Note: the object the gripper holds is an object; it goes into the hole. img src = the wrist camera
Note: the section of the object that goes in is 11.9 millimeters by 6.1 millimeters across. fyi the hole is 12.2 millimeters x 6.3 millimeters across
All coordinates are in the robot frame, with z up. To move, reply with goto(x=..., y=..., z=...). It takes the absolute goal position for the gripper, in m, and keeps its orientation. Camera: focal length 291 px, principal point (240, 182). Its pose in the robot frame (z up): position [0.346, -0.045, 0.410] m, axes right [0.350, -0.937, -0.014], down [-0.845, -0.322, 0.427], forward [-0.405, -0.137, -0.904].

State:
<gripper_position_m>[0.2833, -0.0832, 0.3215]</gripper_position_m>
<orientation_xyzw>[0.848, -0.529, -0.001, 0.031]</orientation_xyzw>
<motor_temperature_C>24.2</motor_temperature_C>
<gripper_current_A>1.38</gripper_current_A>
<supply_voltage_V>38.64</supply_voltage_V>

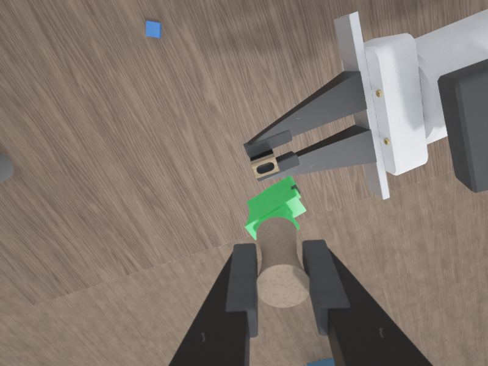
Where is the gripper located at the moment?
[0.2833, -0.0832, 0.3215]
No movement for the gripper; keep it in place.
goto(x=0.2833, y=-0.0832, z=0.3215)
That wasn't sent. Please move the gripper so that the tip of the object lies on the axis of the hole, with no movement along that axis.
goto(x=0.2869, y=-0.0804, z=0.3215)
